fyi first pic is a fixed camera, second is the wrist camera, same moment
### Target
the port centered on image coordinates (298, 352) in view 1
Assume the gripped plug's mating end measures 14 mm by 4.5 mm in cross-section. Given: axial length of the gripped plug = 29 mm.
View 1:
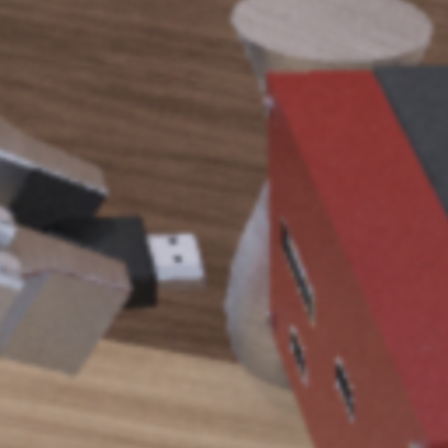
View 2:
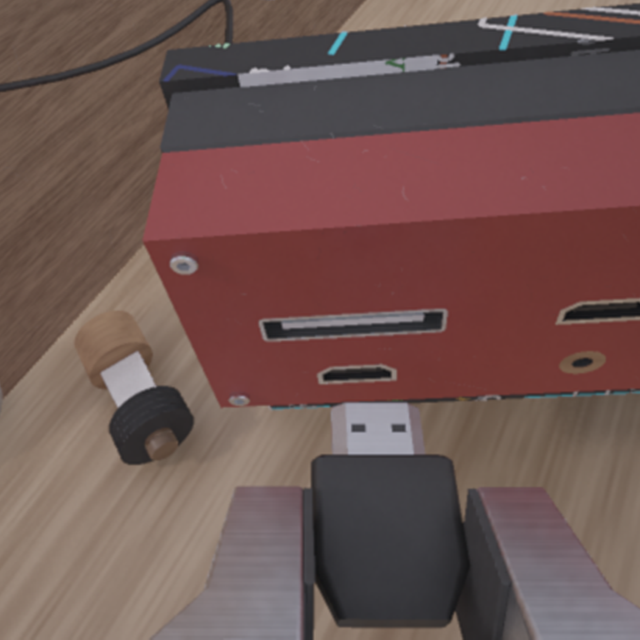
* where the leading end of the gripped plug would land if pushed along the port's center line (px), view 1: (299,252)
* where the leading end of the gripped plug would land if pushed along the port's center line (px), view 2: (366,308)
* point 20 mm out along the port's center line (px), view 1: (195,360)
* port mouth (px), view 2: (356,374)
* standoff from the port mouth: 19.1 mm
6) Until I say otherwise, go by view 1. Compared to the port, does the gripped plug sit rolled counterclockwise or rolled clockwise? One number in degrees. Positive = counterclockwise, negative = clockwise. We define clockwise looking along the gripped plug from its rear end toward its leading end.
-7
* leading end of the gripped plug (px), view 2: (374,408)
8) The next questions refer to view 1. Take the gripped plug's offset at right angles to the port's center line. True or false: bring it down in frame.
True
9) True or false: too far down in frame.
False
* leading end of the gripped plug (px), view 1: (198,258)
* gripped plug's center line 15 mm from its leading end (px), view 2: (383,506)
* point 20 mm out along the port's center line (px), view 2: (363,470)
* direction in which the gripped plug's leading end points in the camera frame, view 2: [0.01, -0.74, 0.67]
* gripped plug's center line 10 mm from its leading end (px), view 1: (144,261)
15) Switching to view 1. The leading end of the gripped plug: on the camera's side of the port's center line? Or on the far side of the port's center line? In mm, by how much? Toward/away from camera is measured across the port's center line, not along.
14.5 mm to the camera's side
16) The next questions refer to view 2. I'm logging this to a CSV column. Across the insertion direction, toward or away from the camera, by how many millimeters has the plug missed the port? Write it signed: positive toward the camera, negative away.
24.5
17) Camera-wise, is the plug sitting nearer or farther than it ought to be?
nearer
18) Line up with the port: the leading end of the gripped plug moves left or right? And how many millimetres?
2.8 mm left
